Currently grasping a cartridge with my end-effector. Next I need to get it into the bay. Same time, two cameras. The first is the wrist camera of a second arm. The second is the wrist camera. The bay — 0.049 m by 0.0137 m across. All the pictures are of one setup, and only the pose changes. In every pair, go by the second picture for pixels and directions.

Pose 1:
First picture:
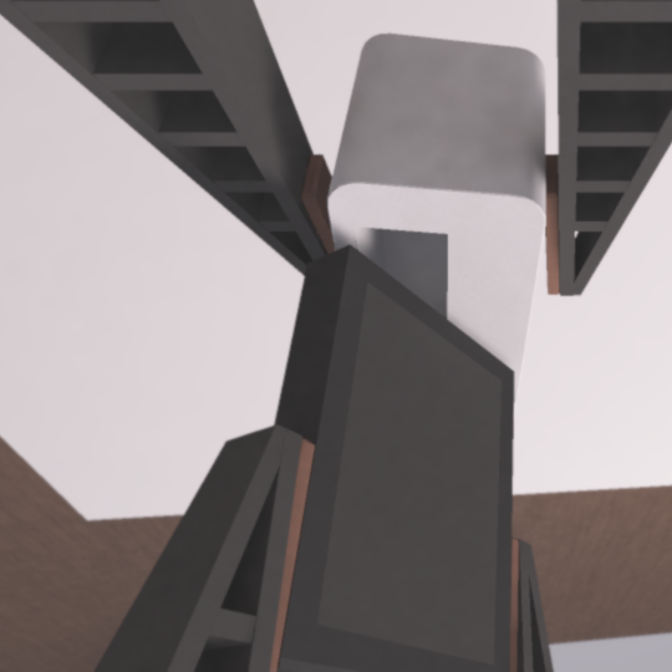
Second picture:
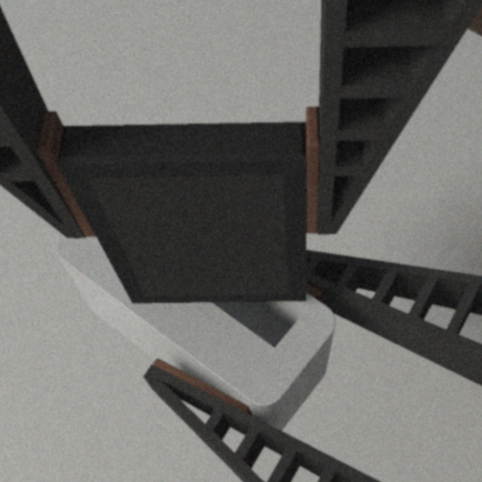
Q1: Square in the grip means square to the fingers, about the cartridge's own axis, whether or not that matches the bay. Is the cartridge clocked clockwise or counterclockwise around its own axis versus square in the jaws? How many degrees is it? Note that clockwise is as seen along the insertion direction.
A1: 0 degrees

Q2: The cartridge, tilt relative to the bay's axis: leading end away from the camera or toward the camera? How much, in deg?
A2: toward, 1 degree
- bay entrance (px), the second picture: (216, 275)
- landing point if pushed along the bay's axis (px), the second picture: (220, 290)

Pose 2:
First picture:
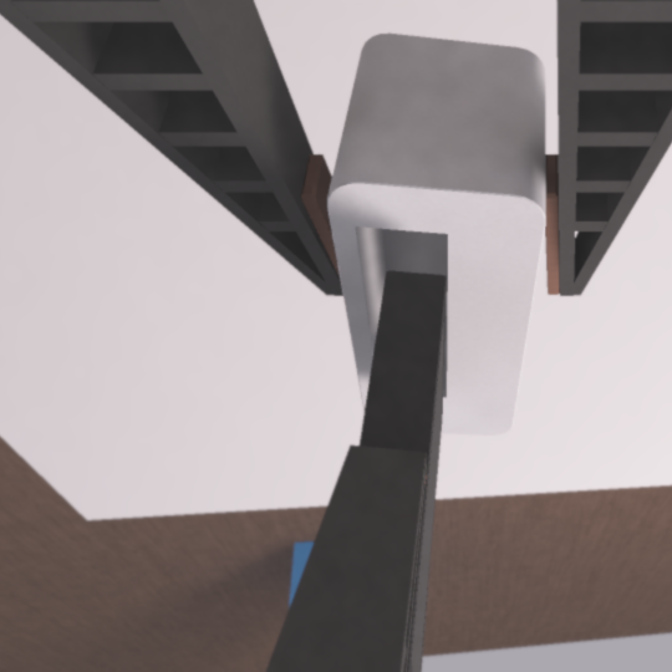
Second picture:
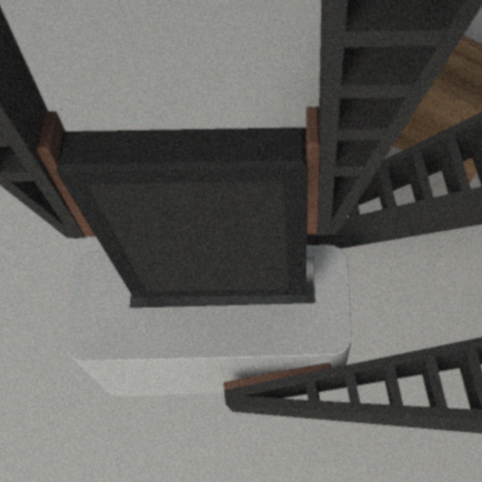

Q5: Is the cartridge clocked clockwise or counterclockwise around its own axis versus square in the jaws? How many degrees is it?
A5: 0 degrees

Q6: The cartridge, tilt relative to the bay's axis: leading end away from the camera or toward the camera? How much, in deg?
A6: 0 degrees
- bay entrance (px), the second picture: (222, 282)
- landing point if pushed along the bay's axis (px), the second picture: (222, 290)

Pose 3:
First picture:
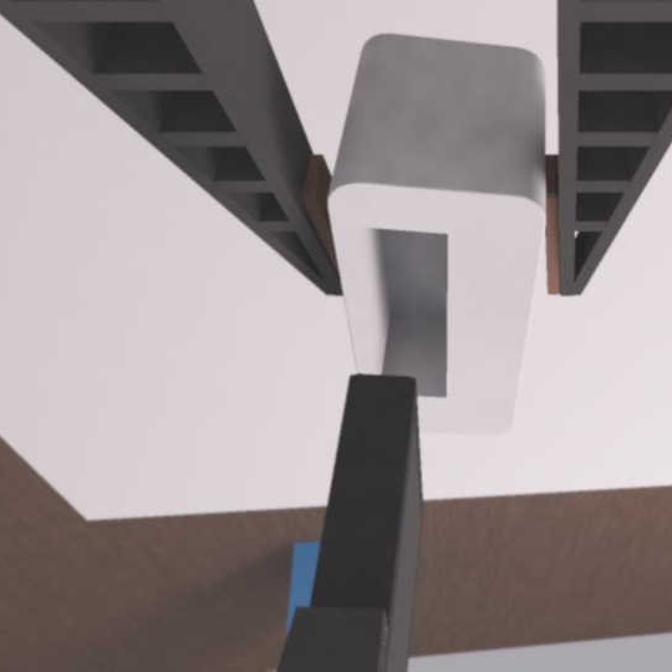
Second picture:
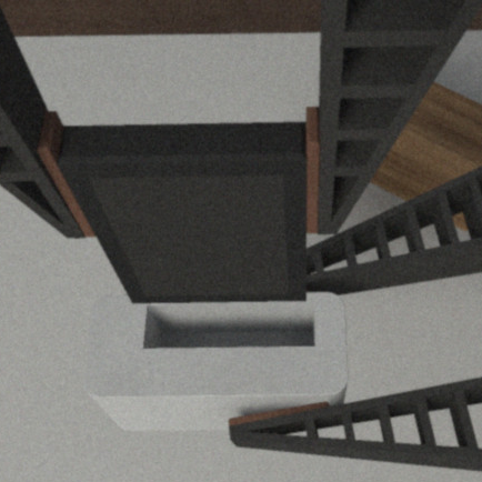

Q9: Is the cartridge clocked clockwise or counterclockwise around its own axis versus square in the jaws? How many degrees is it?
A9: 0 degrees

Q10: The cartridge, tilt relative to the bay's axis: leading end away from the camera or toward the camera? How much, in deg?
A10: 0 degrees
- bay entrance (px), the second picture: (229, 325)
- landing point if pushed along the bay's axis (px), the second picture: (229, 325)

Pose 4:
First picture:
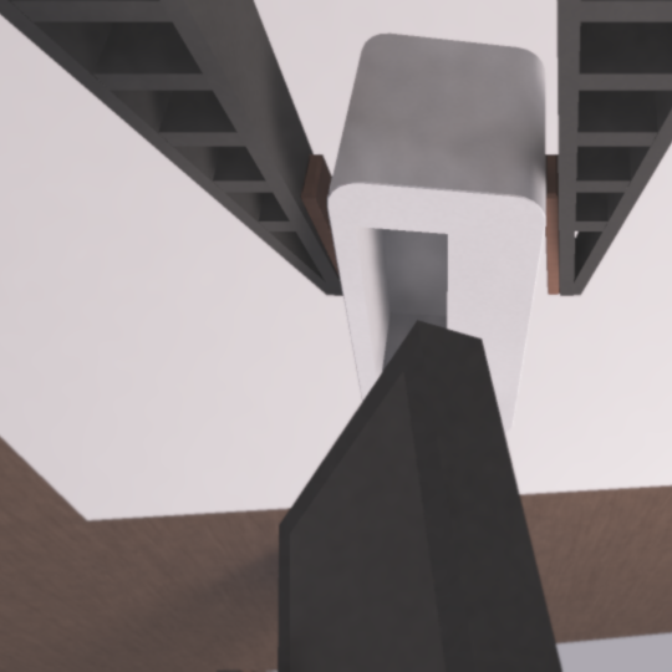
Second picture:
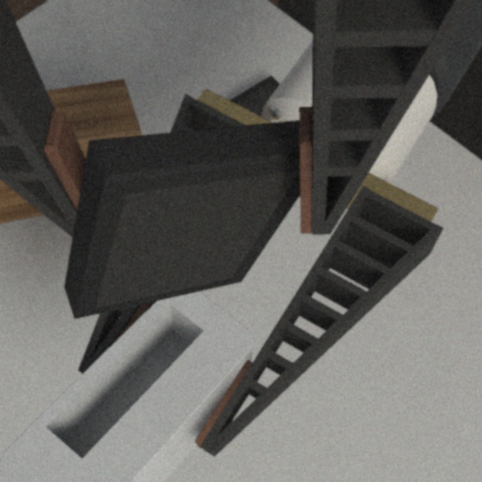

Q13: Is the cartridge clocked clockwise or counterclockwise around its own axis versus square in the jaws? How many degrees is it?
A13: counterclockwise, 23 degrees
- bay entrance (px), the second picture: (128, 376)
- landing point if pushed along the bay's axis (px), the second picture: (165, 332)

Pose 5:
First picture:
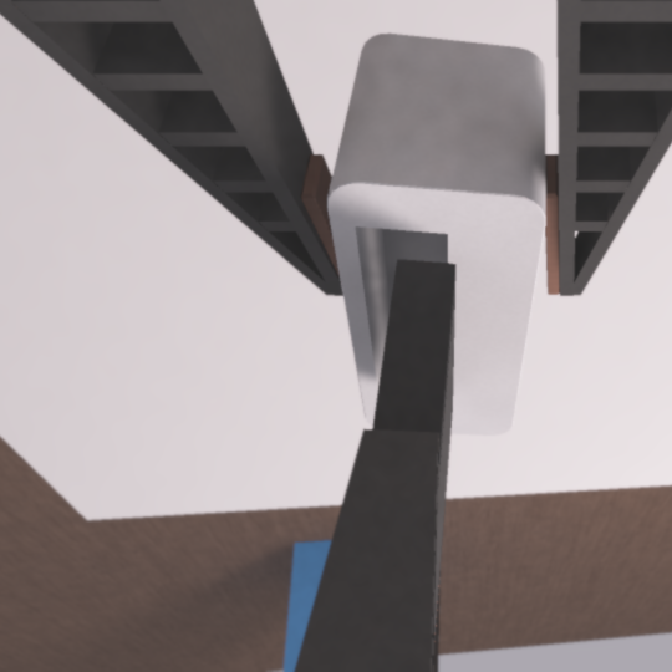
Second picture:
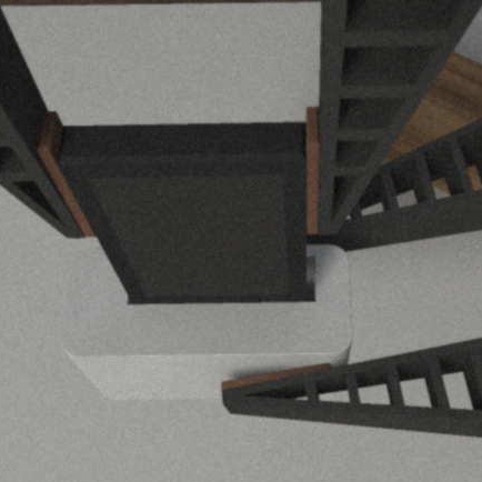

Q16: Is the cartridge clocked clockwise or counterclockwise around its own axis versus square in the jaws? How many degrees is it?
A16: 0 degrees

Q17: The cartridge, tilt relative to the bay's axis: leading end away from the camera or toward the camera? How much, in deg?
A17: 0 degrees
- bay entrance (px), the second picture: (222, 280)
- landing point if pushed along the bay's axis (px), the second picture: (221, 293)

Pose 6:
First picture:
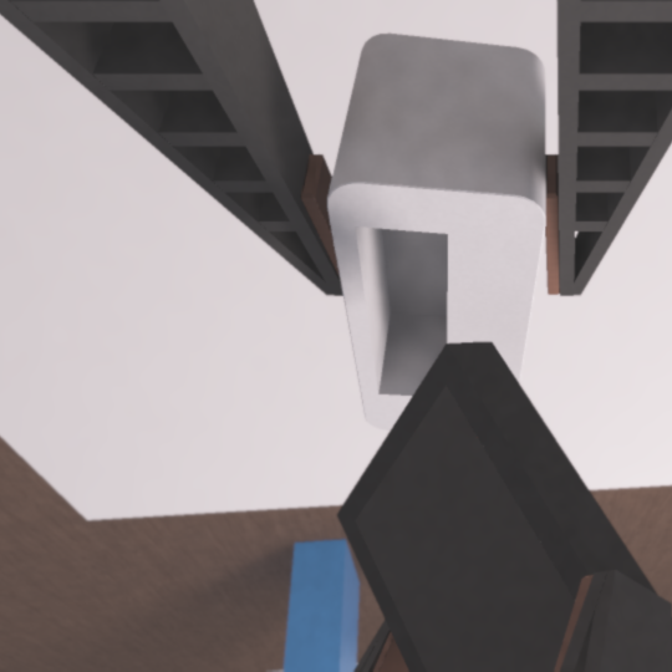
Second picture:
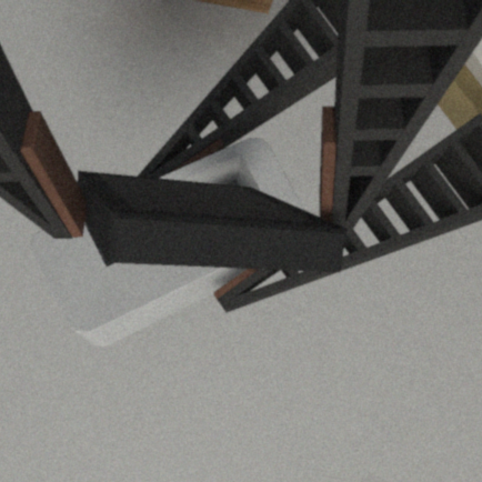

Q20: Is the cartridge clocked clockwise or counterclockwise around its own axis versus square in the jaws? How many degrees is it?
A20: clockwise, 9 degrees

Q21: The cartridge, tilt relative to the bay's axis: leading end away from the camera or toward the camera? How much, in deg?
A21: away, 29 degrees
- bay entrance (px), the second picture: (175, 209)
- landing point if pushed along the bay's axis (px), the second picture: (169, 217)
